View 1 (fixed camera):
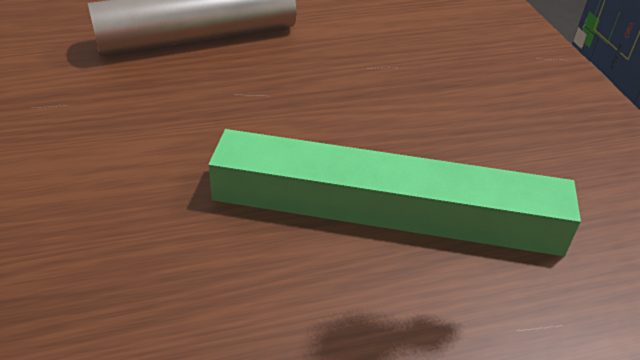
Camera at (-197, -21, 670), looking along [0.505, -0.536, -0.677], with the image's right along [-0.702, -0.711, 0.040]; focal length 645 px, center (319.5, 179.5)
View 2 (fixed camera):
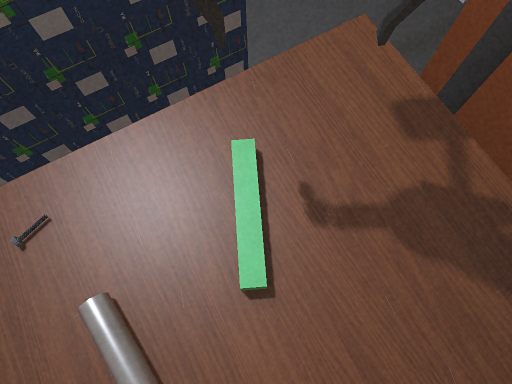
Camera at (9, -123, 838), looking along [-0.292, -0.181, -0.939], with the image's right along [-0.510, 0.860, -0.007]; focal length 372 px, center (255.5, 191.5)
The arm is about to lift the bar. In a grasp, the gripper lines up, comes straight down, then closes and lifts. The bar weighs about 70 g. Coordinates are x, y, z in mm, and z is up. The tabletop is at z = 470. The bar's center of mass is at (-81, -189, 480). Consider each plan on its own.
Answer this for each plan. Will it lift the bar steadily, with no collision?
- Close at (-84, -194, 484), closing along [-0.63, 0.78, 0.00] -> Yes.
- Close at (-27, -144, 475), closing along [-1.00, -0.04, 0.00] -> No.
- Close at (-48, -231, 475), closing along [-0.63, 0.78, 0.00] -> No.
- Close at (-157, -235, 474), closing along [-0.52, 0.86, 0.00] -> No.
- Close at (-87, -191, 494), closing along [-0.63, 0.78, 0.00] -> No.
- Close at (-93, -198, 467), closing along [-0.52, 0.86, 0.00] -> No.
